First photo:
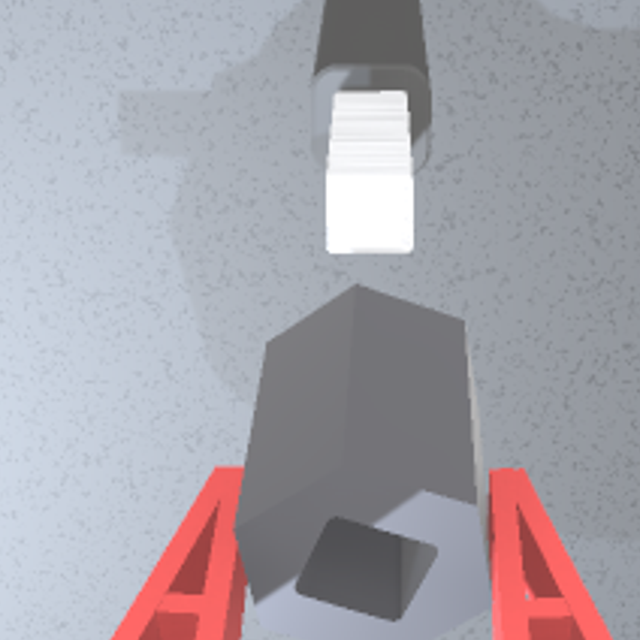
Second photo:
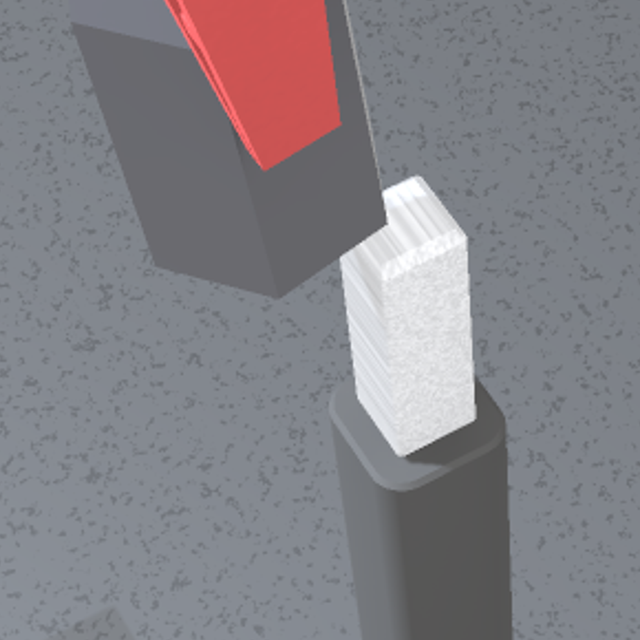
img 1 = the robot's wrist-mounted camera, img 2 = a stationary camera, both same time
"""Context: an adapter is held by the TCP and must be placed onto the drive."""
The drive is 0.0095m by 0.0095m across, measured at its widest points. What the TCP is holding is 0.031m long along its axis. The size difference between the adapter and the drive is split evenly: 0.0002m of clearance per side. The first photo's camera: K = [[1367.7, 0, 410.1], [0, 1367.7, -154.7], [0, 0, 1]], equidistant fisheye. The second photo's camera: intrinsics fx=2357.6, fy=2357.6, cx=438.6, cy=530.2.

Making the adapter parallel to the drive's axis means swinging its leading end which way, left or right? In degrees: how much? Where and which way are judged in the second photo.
left, 4°

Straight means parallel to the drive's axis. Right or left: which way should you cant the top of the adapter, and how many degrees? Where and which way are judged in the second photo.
Right, 4 degrees

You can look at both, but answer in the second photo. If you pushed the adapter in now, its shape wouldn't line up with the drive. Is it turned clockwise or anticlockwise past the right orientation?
It's turned clockwise past it.

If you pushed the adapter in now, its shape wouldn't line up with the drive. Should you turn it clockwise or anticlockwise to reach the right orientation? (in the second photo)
Turn it anticlockwise.

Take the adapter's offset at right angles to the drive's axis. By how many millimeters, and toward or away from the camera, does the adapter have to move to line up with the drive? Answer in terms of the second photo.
5.5 mm away from the camera.

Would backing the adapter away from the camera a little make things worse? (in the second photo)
No
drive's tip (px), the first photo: [369, 218]
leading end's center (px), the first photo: [373, 377]
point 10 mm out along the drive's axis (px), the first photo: [369, 256]
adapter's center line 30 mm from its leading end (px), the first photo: [365, 564]
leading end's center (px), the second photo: [264, 195]
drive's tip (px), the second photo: [399, 220]
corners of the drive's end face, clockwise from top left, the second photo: [342, 209], [415, 175], [457, 230], [384, 266]
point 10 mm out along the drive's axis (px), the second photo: [393, 149]
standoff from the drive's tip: 12.4 mm
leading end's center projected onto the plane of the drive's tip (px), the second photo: [278, 281]
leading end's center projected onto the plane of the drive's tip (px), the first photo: [374, 323]
